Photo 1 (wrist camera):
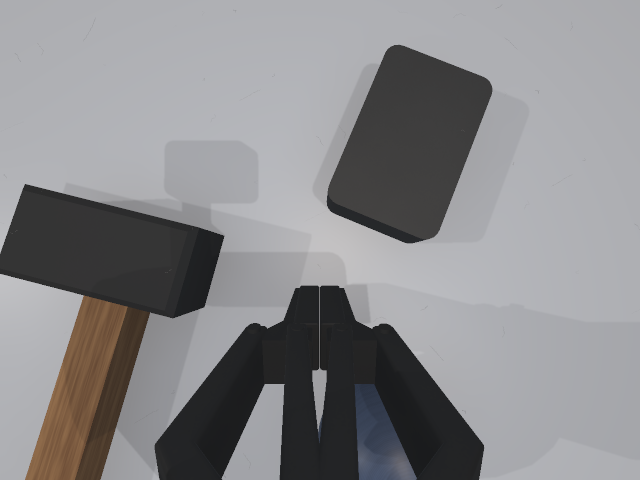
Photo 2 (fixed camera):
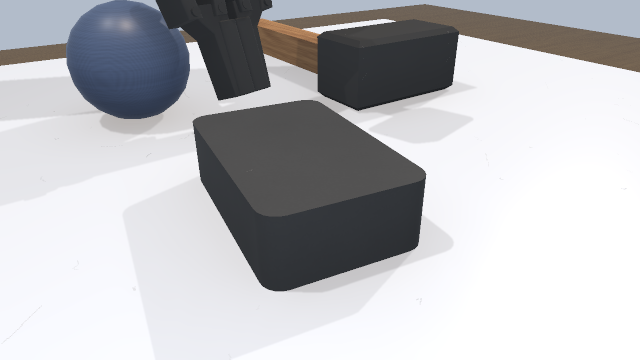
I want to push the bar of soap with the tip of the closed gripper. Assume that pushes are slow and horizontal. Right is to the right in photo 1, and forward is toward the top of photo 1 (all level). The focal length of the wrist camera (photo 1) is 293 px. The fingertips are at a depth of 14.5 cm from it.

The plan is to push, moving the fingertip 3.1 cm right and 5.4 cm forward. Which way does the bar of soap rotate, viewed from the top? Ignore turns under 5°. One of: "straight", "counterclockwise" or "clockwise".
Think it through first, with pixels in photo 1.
The push goes from (319, 303) to (379, 196).
In photo 1, it goes mostly up.
The center of mass is at (404, 149).
The push's line passes through the center of mass.
Pushing up, through the center of mass, slides it with almost no turn.
Answer: straight

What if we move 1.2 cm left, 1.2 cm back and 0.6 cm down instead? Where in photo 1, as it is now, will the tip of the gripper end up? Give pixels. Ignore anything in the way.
(297, 326)
